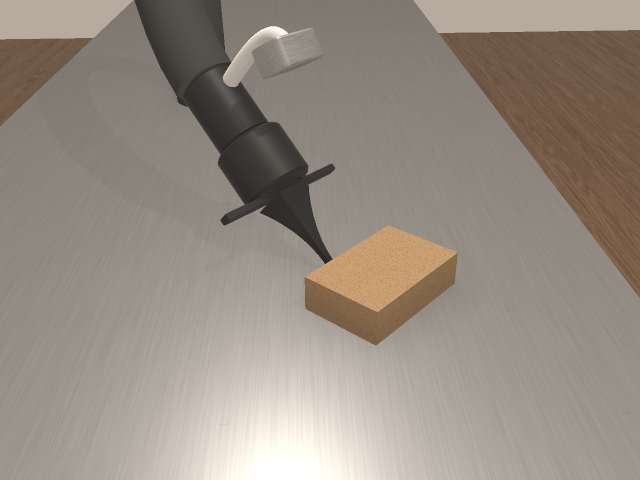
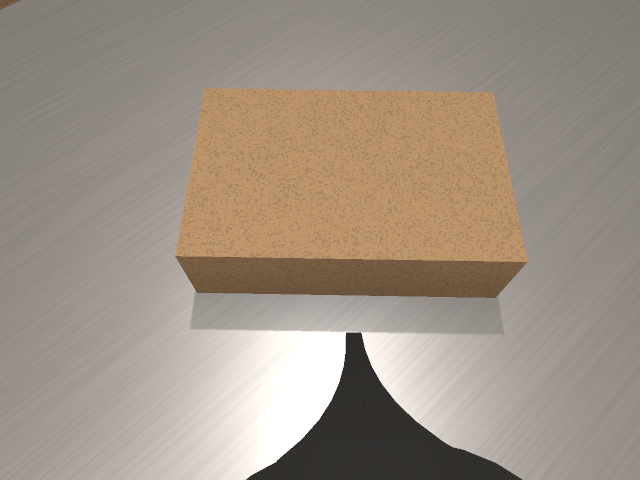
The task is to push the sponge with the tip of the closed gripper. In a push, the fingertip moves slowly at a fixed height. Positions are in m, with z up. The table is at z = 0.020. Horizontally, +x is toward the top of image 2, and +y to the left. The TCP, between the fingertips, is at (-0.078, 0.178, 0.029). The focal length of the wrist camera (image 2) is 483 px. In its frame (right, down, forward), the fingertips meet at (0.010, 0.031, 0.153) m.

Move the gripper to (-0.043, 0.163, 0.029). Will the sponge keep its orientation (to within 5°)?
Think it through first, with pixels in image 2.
The push goes from (353, 338) to (392, 239).
In image 2, it goes mostly up.
The center of mass is at (347, 190). Projected to the push's height, it's at (346, 199).
The push's line passes right of the center of mass.
Pushing up, right of the center of mass, turns it counterclockwise.
Answer: No.
